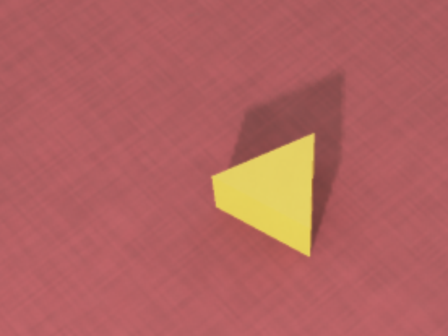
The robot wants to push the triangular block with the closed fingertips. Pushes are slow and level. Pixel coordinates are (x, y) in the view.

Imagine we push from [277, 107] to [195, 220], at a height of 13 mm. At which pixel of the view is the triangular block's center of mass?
[279, 194]

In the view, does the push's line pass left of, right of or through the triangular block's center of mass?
Left of it

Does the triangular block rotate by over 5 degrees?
Yes
